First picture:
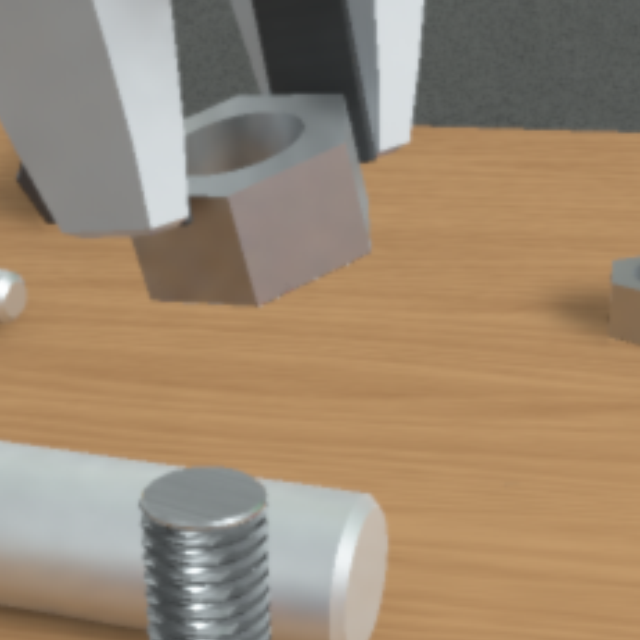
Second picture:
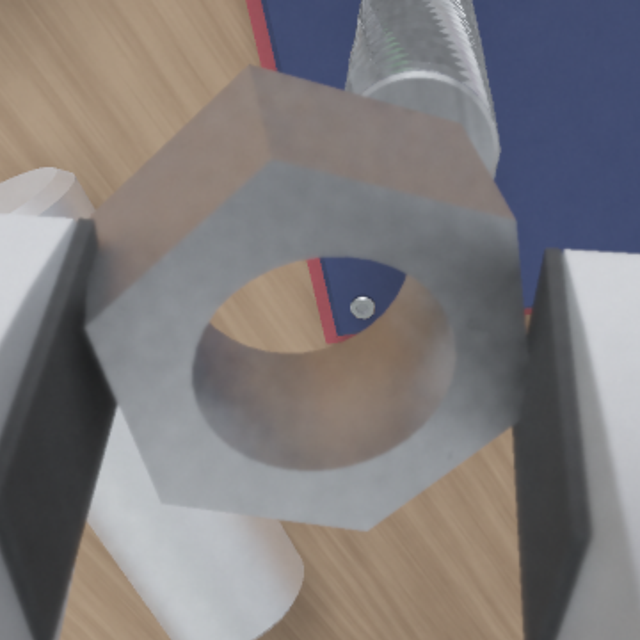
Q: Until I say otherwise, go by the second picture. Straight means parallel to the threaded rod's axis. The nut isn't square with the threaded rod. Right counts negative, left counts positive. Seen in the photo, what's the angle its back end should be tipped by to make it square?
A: 12°

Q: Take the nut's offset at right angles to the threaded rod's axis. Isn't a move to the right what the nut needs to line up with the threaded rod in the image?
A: Yes

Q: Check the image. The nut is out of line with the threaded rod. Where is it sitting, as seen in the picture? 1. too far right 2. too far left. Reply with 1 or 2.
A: 2

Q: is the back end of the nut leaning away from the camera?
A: yes

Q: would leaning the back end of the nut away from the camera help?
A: no

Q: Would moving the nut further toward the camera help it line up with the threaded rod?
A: No

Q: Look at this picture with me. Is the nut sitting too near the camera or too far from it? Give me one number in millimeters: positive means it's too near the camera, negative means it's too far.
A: +1.7 mm

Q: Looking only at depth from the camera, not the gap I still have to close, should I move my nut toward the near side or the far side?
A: Toward the far side.
